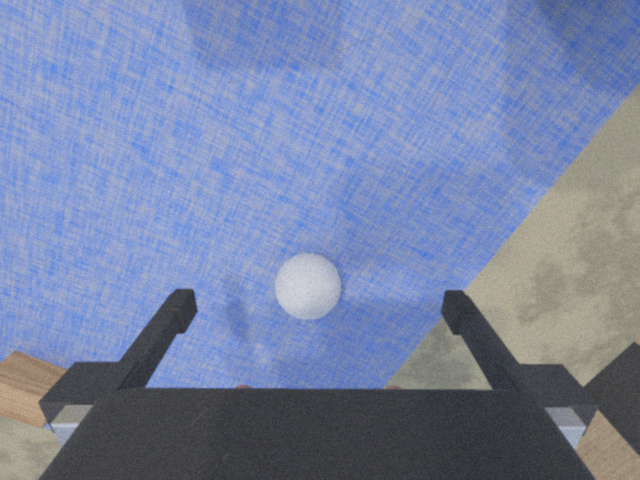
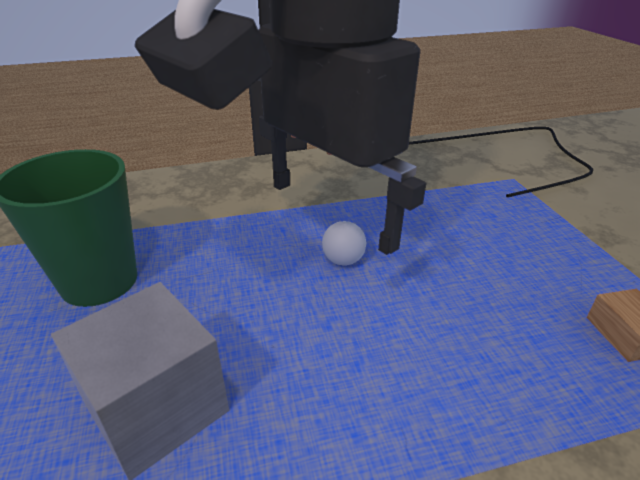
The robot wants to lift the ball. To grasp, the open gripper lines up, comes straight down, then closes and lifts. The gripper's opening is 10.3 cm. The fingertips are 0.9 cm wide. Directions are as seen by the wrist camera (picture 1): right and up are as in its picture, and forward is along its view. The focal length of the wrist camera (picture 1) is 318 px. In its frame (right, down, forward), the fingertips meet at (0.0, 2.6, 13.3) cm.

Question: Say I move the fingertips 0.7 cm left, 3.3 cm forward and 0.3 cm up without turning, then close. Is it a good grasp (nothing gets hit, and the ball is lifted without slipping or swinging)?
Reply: Yes.

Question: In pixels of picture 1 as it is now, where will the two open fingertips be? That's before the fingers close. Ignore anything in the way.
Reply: (207, 282) and (404, 283)

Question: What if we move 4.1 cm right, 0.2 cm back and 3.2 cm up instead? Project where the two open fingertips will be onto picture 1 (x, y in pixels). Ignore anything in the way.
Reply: (294, 222) and (543, 224)

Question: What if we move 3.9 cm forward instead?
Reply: (224, 286) and (414, 287)

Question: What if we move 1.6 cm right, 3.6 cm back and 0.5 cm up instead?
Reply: (202, 307) and (539, 309)

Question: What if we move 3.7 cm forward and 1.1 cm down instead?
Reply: (223, 308) and (415, 309)

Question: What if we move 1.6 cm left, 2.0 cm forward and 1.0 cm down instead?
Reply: (179, 313) and (392, 315)

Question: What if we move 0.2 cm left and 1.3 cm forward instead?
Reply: (204, 294) and (427, 296)
